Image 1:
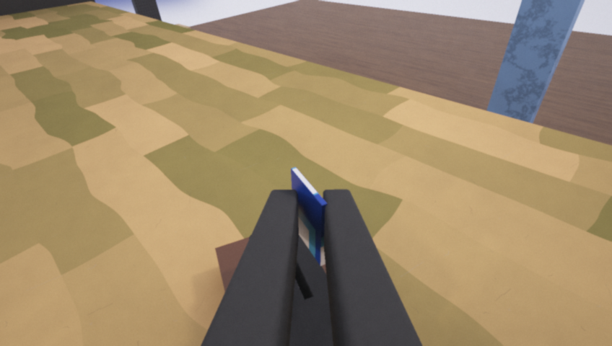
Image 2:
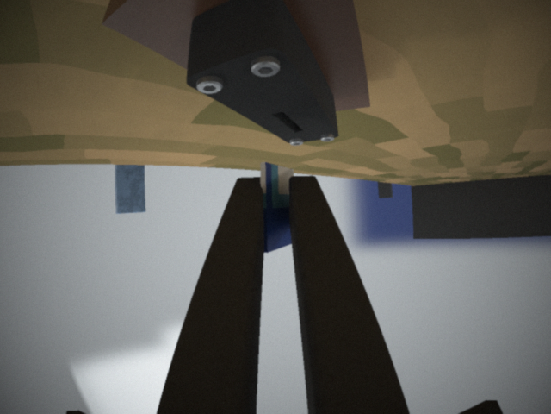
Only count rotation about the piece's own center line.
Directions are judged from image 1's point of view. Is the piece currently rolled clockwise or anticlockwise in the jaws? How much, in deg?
28° anticlockwise

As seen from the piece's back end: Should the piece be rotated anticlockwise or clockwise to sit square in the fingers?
Clockwise

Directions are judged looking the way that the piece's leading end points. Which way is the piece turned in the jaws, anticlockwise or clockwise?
Anticlockwise
